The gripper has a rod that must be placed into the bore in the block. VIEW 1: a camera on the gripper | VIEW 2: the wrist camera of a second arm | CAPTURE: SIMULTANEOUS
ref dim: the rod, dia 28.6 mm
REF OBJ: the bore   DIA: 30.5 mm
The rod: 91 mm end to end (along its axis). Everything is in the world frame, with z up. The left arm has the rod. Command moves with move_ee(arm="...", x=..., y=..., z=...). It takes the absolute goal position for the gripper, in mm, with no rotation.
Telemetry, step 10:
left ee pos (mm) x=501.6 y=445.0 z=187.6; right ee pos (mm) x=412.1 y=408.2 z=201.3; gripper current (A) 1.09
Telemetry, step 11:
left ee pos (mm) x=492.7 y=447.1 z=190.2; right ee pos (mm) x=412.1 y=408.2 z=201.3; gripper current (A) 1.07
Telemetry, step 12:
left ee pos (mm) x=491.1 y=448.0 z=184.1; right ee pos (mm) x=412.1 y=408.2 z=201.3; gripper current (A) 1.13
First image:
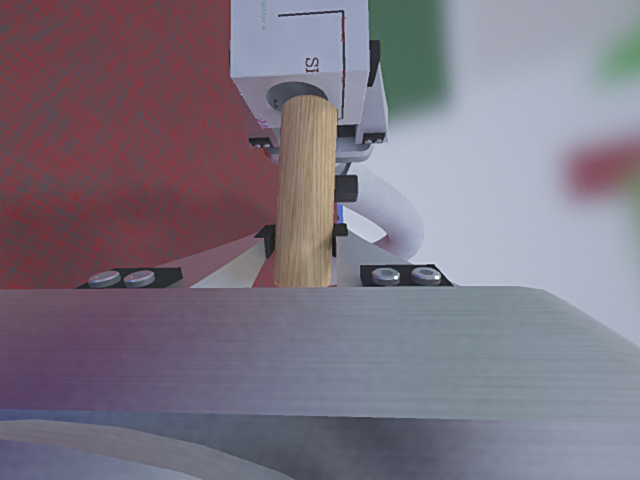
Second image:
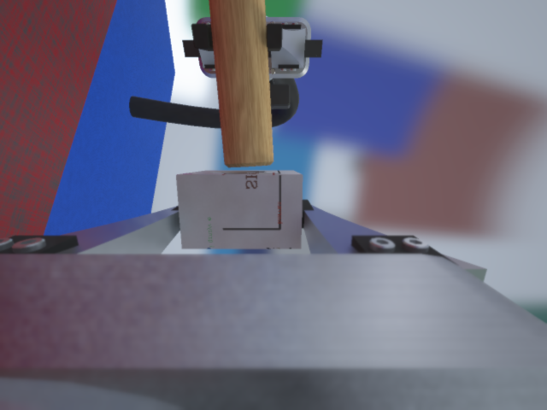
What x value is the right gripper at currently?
412.1

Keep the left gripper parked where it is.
move_ee(arm="left", x=491.1, y=448.0, z=184.1)
